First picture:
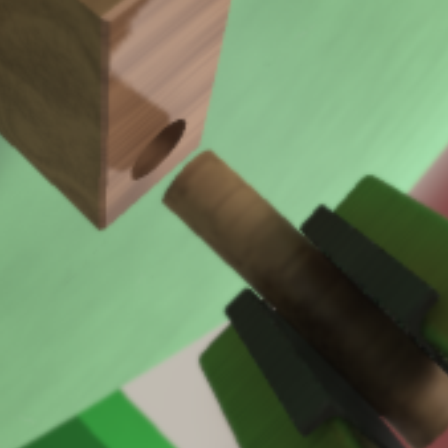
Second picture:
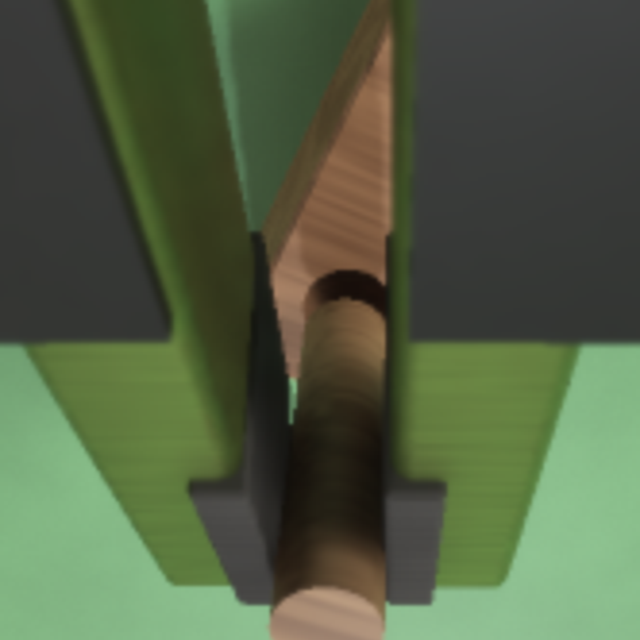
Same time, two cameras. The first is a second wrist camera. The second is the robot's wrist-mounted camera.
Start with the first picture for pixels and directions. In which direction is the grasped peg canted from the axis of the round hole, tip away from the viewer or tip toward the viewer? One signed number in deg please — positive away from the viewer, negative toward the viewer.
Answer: 0.0

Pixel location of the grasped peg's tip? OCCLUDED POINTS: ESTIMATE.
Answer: (187,176)

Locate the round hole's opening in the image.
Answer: (158,149)

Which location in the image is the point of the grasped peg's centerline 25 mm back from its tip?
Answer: (310,292)

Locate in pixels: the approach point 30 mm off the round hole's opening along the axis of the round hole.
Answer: (306,287)

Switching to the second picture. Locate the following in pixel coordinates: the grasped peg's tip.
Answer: (345,336)

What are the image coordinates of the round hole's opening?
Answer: (348,309)

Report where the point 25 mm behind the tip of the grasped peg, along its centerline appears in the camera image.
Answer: (337,454)

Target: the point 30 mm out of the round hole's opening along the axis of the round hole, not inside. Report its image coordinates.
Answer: (339,445)

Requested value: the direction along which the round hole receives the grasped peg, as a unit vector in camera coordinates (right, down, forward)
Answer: [-0.01, -0.61, 0.79]

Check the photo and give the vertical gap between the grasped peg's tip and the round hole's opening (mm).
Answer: 6

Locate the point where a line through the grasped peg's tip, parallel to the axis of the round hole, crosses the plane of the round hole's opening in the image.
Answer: (347,312)

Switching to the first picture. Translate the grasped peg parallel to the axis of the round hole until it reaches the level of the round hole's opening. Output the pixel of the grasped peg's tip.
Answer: (159,151)
